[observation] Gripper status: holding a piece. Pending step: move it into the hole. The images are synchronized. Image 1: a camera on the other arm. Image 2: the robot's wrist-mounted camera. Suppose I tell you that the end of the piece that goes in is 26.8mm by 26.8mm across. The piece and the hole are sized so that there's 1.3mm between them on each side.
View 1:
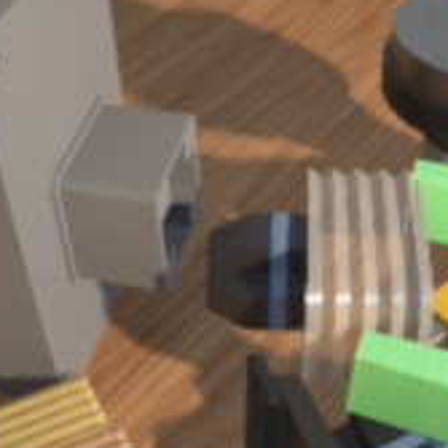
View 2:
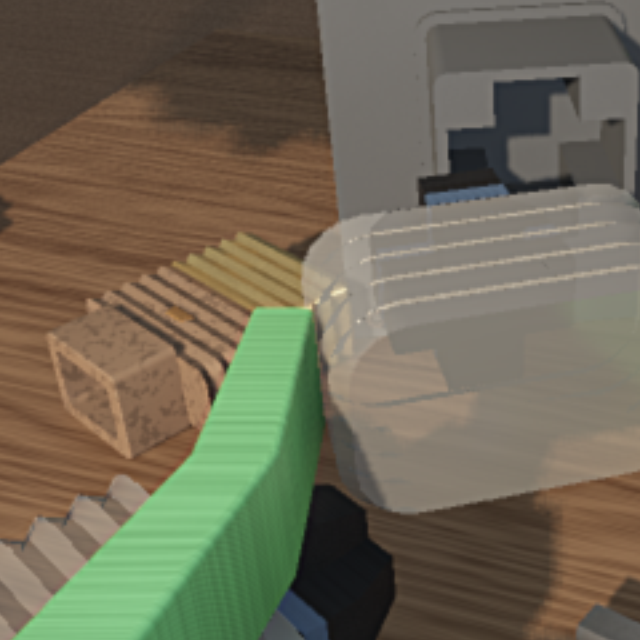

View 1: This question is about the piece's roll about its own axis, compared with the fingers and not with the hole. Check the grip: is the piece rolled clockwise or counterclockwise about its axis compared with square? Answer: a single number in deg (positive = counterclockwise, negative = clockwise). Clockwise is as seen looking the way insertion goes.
0

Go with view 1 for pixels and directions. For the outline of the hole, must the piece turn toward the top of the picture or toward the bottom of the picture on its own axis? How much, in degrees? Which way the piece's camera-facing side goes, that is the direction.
down, 1 degree

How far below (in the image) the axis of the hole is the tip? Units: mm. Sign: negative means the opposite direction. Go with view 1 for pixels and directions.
15

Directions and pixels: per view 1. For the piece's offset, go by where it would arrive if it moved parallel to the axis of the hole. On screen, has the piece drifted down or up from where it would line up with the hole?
Down

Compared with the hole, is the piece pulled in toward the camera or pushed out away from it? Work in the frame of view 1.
Pulled in

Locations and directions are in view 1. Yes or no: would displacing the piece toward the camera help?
No

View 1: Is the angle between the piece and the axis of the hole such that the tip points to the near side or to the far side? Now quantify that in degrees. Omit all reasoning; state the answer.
near side, 7 degrees

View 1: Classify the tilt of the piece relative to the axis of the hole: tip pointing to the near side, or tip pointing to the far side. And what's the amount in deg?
near side, 7 degrees

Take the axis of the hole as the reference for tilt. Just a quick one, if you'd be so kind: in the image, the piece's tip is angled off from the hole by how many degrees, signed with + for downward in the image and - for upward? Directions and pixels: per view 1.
+7°

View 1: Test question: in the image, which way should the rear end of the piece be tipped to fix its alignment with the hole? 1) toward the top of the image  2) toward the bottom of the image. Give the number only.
2

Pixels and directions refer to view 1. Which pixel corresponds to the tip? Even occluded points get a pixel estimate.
(209, 269)

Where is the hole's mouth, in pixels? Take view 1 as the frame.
(180, 203)

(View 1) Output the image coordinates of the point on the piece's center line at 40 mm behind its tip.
(379, 273)

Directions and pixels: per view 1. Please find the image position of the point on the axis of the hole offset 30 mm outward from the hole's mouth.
(299, 219)

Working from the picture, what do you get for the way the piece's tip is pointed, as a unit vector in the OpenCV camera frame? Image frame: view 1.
[-0.99, -0.02, 0.12]

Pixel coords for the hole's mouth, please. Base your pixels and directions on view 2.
(537, 162)

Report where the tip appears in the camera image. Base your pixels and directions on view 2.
(443, 224)

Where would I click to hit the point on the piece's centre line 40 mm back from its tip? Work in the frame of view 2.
(513, 362)

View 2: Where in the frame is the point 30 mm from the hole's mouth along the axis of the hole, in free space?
(563, 250)

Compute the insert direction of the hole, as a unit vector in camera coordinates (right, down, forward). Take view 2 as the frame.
[-0.09, -0.52, 0.85]

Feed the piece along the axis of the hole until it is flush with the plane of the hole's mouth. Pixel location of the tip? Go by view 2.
(439, 192)

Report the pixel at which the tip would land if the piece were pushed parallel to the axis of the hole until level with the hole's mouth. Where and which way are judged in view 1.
(163, 262)

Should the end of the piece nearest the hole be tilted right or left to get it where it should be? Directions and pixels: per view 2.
right

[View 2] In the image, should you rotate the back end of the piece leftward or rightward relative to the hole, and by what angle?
Leftward, 10°
